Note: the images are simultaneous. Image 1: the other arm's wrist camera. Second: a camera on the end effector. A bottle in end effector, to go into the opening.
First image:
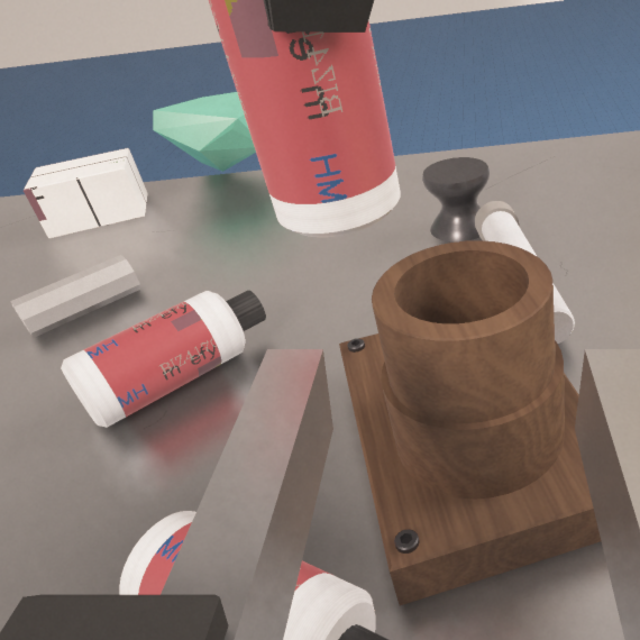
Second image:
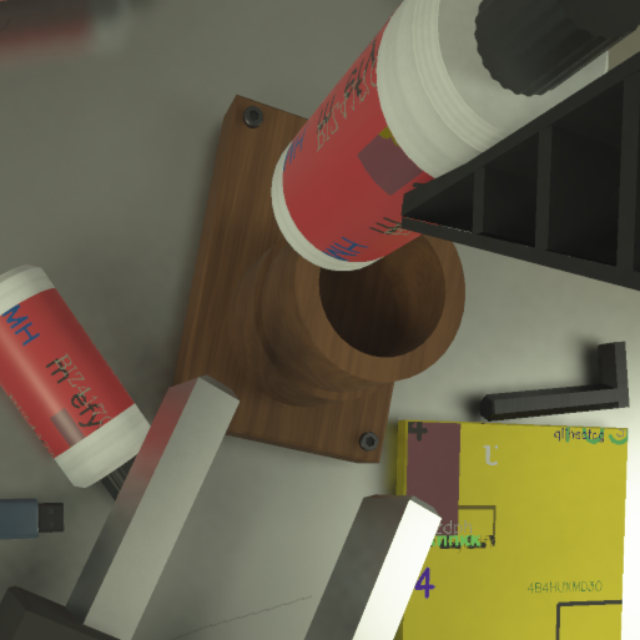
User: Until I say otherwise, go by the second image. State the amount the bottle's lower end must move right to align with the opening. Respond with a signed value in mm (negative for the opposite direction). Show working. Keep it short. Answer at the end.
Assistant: Leading end at (334, 202), opening at (383, 287)
Gap along the axis ≈ 22.0 mm
Pushed straight in, it lands at (293, 237)
Its miss has a component of 90.7 px left
Scale that way ≈ 4.2 px/mm
Offset = 90.7 / 4.2 = 21.6 mm
Answer: 21.6
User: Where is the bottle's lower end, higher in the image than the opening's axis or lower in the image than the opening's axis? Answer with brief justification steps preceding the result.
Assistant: Leading end at (334, 202), opening at (383, 287)
Gap along the axis ≈ 22.0 mm
Pushed straight in, it lands at (293, 237)
Its miss has a component of 42.1 px up in the image
Scale that way ≈ 4.58 px/mm
Offset = 42.1 / 4.58 = 9.2 mm
Answer: higher
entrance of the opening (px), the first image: (461, 284)
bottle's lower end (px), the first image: (341, 211)
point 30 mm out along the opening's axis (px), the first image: (445, 161)
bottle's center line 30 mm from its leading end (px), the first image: (304, 65)
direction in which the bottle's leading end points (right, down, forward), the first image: [0.12, 0.80, 0.59]
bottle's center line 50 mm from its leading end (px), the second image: (497, 61)
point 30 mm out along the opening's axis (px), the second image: (460, 248)
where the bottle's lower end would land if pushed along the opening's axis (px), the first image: (361, 297)
